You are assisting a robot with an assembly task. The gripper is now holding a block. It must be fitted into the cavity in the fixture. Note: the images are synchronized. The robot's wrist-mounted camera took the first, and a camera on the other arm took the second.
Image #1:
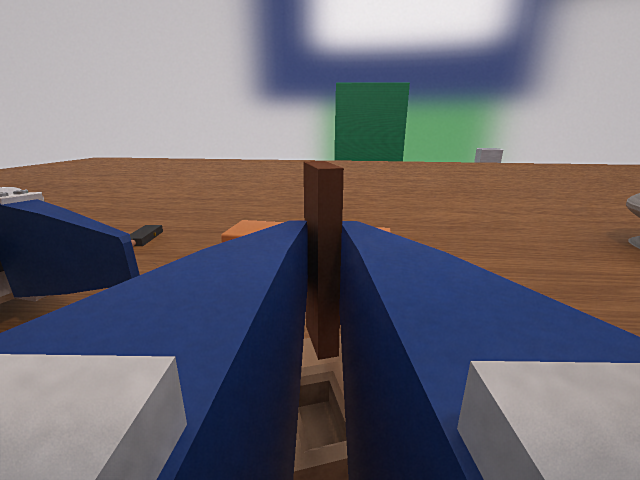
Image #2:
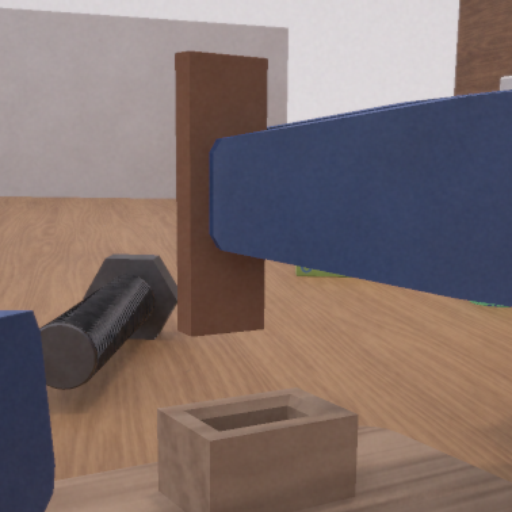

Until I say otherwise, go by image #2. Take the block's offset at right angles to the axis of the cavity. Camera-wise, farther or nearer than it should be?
Nearer
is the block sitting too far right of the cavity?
no
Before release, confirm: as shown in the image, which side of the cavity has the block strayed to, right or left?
Left
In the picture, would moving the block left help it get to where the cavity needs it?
No
